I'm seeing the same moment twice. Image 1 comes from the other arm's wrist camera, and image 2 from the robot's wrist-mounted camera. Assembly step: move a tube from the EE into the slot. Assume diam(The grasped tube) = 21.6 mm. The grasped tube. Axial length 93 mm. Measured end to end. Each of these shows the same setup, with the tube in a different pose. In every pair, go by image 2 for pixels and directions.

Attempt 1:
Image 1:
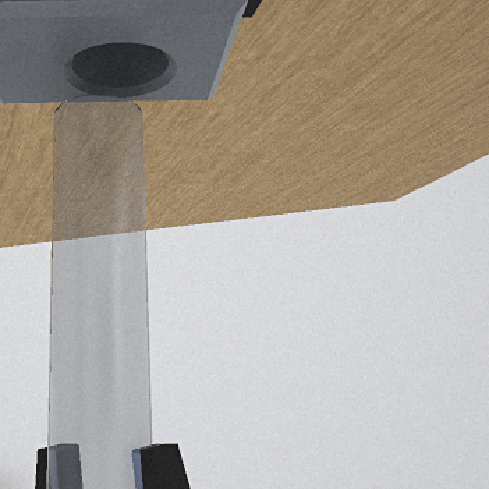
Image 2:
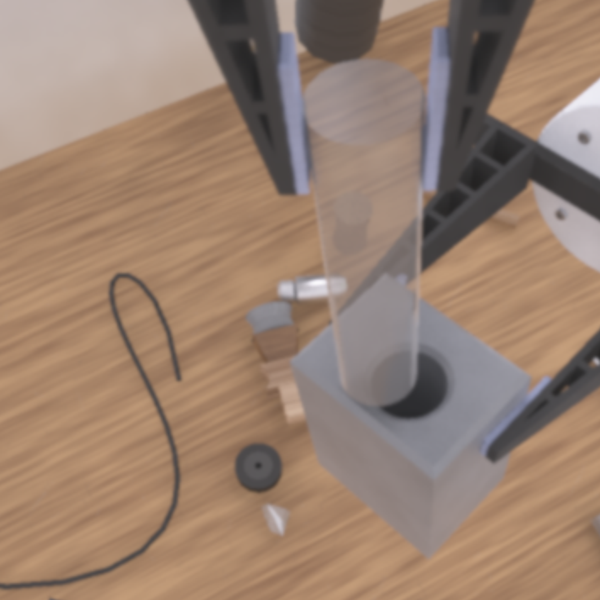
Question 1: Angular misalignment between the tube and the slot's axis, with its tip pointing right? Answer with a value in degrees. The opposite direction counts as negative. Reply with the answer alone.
-1
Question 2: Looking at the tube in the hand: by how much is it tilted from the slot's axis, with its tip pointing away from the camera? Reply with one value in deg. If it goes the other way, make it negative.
-1
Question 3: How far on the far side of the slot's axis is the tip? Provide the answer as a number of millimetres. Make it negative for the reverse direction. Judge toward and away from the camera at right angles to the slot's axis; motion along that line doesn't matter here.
-1.2
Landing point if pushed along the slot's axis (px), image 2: (379, 386)
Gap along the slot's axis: 7.0 mm

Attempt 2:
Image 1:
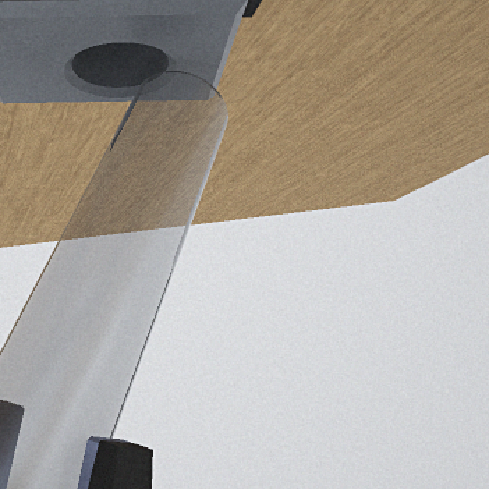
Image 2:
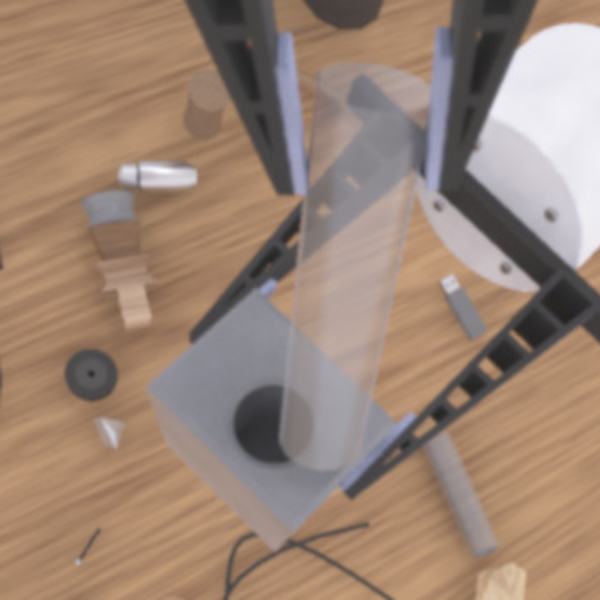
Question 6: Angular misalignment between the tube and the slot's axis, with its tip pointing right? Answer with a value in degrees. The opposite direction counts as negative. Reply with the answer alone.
0
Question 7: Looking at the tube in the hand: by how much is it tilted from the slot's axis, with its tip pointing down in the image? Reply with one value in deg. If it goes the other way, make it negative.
+32
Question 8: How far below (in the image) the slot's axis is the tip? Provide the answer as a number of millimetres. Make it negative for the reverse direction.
+7.6
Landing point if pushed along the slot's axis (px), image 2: (315, 450)
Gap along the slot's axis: 10.6 mm

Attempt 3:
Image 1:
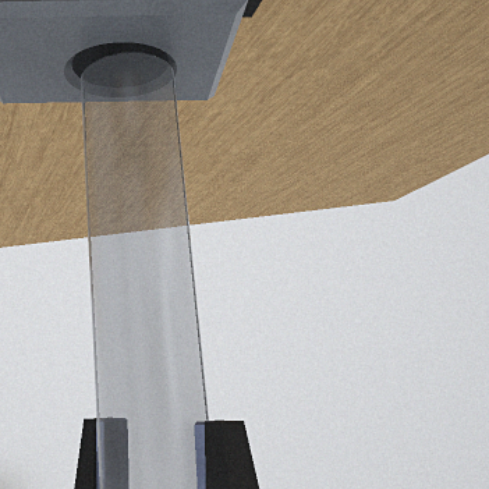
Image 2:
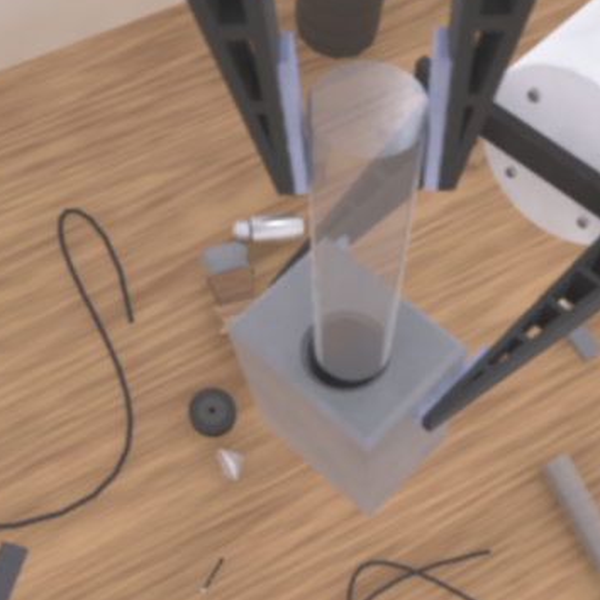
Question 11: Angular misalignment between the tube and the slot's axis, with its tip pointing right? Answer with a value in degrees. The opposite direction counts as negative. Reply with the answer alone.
-3
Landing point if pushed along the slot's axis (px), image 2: (352, 350)
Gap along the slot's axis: 1.6 mm

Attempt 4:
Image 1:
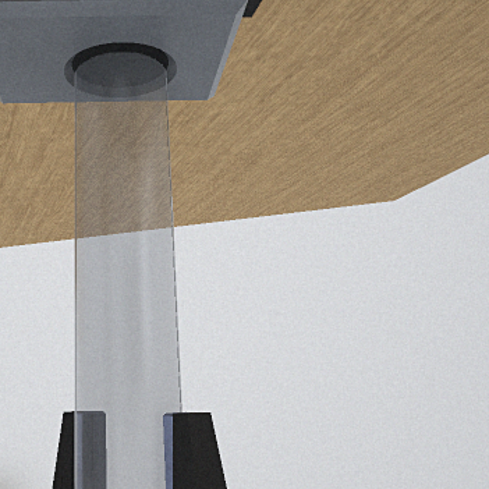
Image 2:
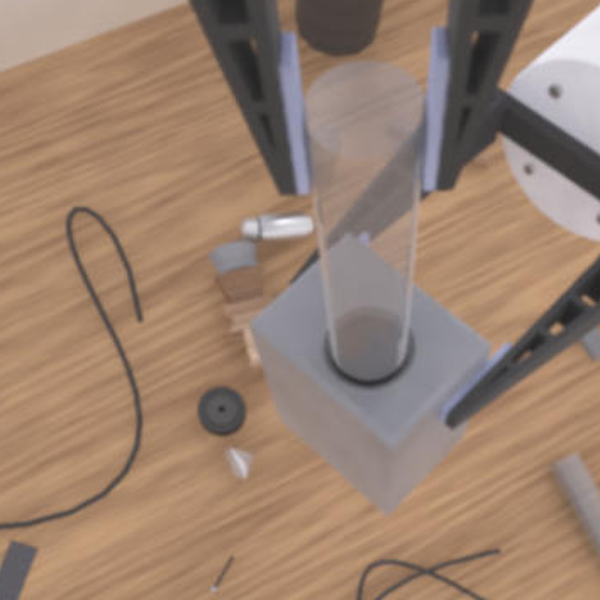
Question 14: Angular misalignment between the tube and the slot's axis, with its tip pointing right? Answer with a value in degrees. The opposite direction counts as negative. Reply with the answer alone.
0
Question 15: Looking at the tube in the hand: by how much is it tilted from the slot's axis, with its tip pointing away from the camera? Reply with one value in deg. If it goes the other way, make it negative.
0
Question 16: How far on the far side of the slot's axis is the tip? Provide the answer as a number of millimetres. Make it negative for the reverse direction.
0.0
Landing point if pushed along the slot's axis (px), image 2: (369, 347)
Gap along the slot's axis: 0.2 mm
